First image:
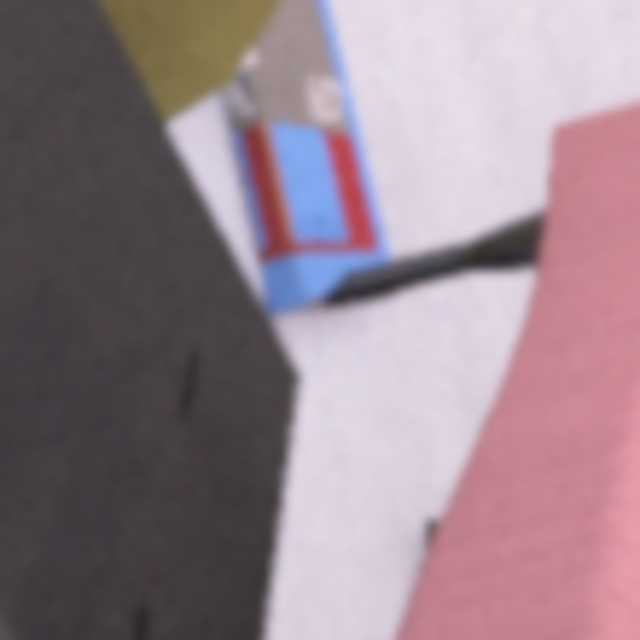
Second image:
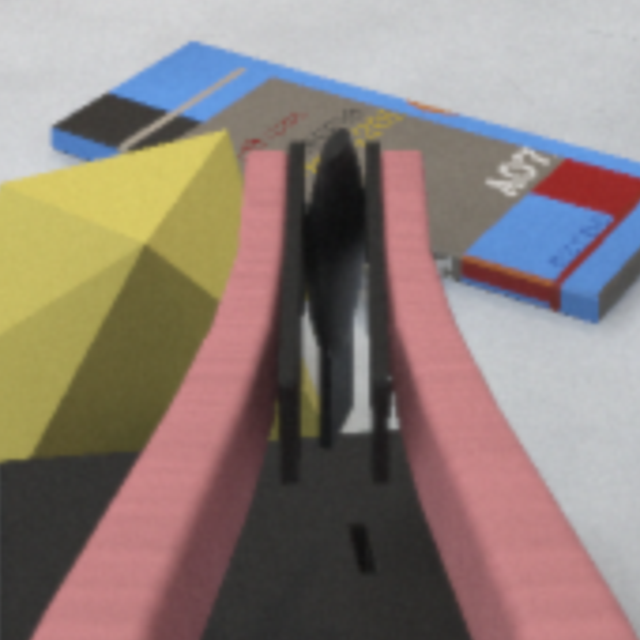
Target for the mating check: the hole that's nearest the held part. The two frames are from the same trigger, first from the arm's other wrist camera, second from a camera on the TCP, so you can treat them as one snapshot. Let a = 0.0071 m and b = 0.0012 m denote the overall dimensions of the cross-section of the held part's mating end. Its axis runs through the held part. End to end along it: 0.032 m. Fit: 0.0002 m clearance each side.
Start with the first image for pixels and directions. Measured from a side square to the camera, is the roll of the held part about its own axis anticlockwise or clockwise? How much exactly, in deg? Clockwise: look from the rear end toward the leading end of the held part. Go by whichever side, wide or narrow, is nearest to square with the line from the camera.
Can't tell exactly from this view: probably between 10 degrees clockwise and 19 degrees anticlockwise. A closer look or another angle would help.
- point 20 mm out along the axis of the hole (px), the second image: (362, 381)
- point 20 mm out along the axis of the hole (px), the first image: (440, 312)
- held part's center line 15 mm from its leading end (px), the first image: (521, 243)
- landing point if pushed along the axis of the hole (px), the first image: (188, 333)
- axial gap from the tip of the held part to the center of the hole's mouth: 12.1 mm
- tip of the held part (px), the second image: (336, 427)
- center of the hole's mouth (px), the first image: (191, 384)
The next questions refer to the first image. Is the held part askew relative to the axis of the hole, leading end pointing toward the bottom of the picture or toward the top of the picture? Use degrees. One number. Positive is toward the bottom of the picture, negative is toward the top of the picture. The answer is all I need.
-2
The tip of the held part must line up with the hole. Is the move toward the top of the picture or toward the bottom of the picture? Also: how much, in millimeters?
down, 3.8 mm
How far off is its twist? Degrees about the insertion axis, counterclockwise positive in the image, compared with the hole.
-26
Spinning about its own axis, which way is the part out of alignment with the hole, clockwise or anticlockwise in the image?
It's out clockwise.
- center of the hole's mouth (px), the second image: (363, 547)
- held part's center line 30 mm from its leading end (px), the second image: (335, 159)
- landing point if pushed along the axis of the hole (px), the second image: (338, 525)
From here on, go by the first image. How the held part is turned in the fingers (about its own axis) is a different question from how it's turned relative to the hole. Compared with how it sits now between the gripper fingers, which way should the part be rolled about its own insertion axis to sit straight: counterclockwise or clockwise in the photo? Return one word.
counterclockwise
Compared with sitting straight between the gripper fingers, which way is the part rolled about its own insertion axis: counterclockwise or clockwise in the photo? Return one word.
clockwise
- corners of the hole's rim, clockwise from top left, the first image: (194, 343), (202, 358), (189, 427), (180, 412)
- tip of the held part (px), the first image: (336, 290)
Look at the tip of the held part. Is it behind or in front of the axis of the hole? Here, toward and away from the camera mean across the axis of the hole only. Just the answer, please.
behind
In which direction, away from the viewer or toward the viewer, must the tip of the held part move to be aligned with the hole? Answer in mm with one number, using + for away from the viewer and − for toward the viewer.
-1.8
